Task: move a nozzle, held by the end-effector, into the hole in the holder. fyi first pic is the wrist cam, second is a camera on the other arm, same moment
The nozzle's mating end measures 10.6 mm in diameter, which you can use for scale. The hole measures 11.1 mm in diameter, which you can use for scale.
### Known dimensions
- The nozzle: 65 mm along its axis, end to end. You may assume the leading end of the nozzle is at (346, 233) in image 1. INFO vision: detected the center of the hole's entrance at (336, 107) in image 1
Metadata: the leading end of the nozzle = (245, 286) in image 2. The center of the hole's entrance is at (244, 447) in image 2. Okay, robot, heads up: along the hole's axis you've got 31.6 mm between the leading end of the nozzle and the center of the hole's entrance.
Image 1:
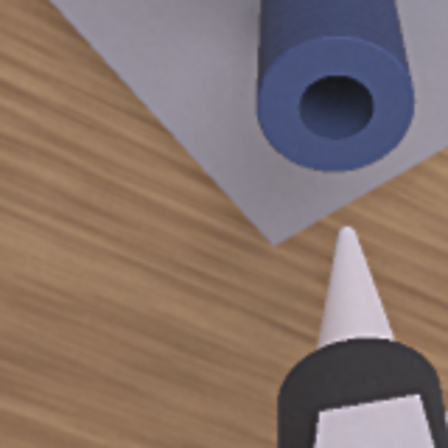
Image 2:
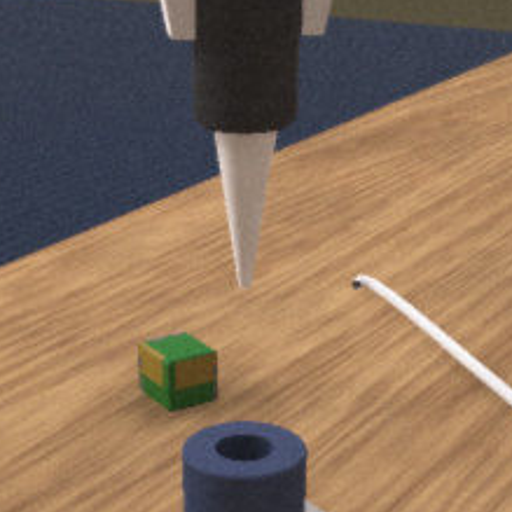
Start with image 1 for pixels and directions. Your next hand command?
It's lined up and straight, so push it straight in.
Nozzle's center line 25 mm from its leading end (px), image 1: (358, 374)
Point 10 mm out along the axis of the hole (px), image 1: (339, 143)
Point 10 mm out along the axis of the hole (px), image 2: (244, 398)
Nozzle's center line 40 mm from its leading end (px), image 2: (245, 43)
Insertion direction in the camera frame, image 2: [0.01, 0.86, 0.51]
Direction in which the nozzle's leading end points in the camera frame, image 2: [0.01, 0.86, 0.51]
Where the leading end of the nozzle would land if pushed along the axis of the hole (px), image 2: (244, 447)
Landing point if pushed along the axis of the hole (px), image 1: (336, 107)
